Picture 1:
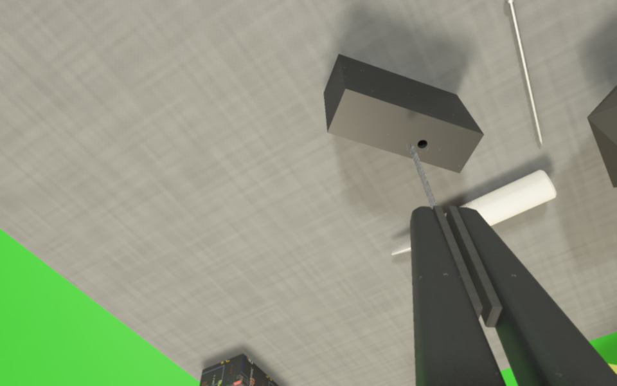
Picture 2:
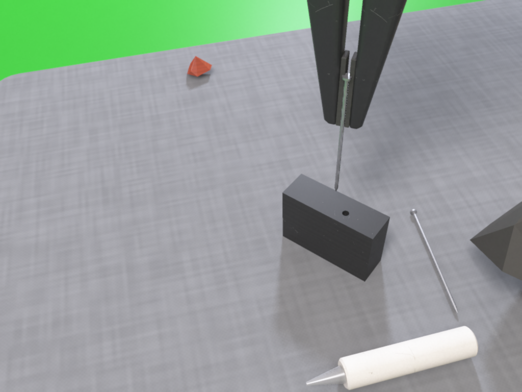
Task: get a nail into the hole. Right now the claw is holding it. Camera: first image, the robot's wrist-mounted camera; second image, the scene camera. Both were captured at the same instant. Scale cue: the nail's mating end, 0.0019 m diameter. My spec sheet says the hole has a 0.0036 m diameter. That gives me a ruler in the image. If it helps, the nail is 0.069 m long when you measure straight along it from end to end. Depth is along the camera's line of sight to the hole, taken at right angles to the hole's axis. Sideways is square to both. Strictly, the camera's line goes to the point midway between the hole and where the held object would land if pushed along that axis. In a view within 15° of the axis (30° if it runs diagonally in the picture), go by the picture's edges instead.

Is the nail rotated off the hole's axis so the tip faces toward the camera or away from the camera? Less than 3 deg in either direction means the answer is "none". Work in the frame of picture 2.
none
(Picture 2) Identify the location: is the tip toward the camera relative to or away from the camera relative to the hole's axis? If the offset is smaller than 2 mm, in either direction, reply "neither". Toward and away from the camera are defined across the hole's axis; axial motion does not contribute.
Away
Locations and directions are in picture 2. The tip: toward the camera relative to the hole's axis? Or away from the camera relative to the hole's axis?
Away
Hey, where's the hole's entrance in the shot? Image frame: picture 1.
(422, 144)
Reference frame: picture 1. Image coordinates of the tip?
(410, 144)
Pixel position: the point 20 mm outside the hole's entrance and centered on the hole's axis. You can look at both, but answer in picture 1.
(435, 173)
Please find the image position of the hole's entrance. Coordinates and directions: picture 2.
(345, 213)
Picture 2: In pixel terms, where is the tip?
(336, 191)
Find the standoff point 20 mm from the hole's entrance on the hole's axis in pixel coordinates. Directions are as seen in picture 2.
(349, 185)
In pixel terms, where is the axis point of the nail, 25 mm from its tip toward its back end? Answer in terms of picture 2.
(339, 154)
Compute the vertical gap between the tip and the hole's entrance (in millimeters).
9.0 mm
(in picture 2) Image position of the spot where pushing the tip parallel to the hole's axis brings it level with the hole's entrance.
(334, 203)
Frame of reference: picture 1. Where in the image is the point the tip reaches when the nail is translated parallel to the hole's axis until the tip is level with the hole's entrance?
(405, 131)
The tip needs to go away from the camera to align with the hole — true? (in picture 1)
Yes
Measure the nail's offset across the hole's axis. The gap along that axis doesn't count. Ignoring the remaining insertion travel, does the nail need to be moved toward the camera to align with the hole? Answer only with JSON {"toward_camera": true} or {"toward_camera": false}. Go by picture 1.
{"toward_camera": false}
